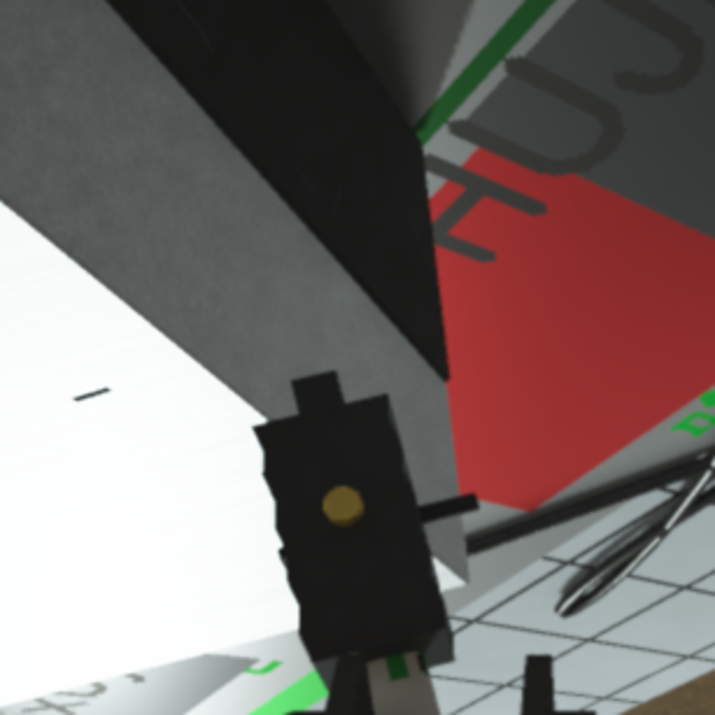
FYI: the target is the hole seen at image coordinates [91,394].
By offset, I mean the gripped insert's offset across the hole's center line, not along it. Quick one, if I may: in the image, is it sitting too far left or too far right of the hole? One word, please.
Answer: right

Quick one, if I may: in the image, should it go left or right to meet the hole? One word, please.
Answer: left

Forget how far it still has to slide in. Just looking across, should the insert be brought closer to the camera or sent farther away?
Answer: farther away

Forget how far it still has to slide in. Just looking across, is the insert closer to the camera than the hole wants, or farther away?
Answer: closer

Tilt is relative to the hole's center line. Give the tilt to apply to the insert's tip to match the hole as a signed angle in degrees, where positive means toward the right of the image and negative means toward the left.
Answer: +8°

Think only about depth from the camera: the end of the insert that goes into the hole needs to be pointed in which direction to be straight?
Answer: Toward the camera

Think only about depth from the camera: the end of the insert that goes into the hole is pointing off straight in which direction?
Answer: Away from the camera

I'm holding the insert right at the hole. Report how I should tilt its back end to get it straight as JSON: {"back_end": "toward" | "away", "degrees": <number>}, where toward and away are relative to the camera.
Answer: {"back_end": "away", "degrees": 3}

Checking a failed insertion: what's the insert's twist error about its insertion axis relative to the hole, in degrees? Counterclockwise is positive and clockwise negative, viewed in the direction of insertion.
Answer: -19°
